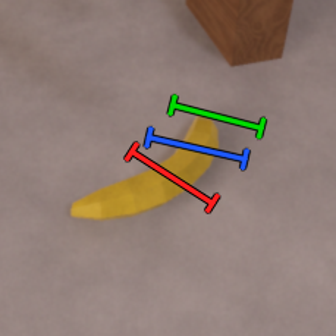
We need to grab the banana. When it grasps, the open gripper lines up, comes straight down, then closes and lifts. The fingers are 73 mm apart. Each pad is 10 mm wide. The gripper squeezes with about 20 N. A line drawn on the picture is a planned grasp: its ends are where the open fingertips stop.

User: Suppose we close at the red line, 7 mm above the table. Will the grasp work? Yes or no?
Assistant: Yes
